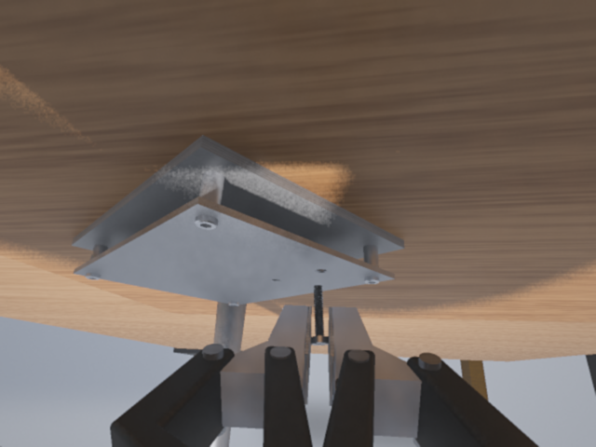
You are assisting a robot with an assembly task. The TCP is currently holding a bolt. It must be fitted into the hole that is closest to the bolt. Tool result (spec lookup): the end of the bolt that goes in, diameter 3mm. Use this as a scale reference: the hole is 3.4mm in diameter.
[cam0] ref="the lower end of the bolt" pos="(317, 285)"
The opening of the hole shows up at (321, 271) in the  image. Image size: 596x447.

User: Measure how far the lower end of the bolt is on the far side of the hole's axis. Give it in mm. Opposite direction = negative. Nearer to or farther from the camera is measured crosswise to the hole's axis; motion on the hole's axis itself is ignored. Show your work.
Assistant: Tip at (317, 285), hole at (321, 271)
Gap along the axis ≈ 4.7 mm
Pushed straight in, it lands at (318, 271)
Its miss has a component of 0.6 px away from the camera
Scale that way ≈ 0.84 px/mm
Offset = 0.6 / 0.84 = 0.7 mm
Answer: 0.7
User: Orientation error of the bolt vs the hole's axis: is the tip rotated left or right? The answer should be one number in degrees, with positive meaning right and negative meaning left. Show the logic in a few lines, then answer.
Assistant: Tip at (317, 285)
10 mm back along its center line: (319, 317)
If it were straight, that would be at (317, 318)
The difference has a component of 1.9 px right
At about 3.28 px/mm, that's 1.9 / 3.28 = 0.6 mm
Its rear end leans asin(0.6 / 10) = 3° that way, so its tip points left
Answer: -3
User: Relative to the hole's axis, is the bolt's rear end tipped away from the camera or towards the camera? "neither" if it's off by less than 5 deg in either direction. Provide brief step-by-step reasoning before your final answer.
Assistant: Tip at (317, 285)
10 mm back along its center line: (319, 317)
If it were straight, that would be at (317, 318)
The difference has a component of 0.2 px towards the camera
At about 0.49 px/mm, that's 0.2 / 0.49 = 0.4 mm
Its rear end leans asin(0.4 / 10) = 2° that way, so its tip points away from the camera
Answer: neither
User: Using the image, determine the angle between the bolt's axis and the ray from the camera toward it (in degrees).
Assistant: 74
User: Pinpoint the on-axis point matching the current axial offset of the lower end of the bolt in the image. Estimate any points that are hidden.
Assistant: (321, 285)
